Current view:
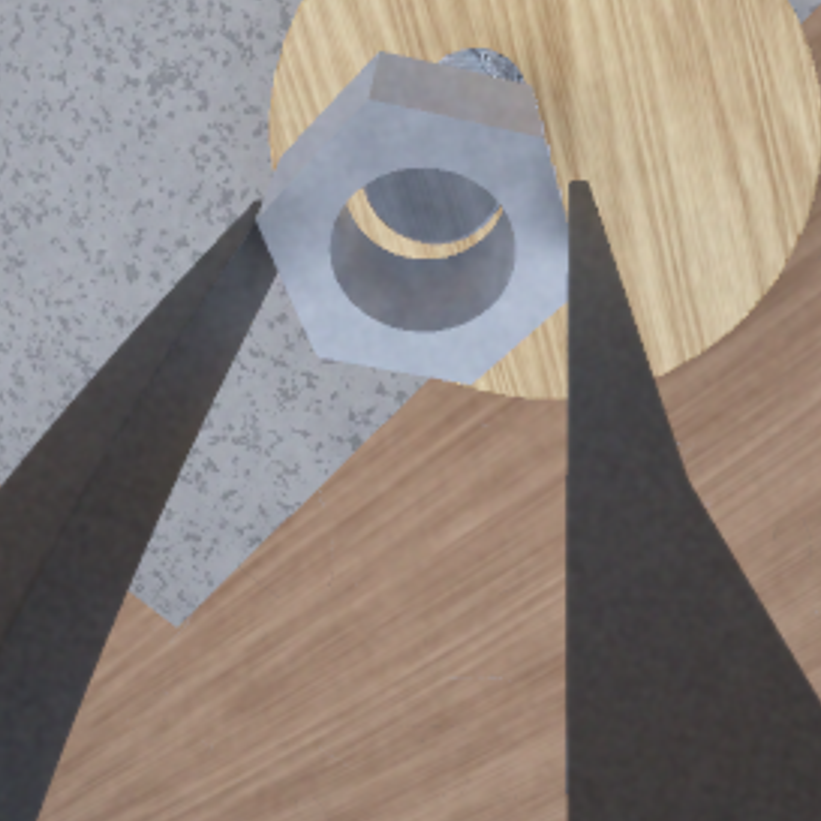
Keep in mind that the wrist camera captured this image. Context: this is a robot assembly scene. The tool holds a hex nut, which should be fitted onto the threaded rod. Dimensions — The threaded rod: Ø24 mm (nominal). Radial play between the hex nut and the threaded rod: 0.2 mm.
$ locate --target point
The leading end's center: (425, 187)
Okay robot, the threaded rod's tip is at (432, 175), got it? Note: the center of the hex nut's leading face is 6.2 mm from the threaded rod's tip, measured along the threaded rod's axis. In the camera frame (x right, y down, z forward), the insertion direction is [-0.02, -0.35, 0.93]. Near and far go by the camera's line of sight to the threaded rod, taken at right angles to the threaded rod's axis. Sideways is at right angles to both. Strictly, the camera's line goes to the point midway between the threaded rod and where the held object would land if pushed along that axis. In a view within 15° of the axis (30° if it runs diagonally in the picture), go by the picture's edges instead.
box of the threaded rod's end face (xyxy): [364, 107, 501, 241]
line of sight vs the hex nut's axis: 25°
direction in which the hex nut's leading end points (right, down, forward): [-0.14, -0.50, 0.85]
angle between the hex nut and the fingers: 7°
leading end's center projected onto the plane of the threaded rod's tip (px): (431, 176)

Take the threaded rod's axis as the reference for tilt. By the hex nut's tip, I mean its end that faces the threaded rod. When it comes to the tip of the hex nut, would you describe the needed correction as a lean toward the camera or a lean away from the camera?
Away

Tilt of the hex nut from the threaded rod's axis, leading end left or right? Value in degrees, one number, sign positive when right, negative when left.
-11

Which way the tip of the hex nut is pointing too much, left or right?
It points too much to the left.

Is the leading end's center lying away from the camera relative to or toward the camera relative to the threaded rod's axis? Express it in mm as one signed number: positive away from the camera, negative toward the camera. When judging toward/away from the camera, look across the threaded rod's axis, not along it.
0.2
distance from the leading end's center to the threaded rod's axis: 0.2 mm
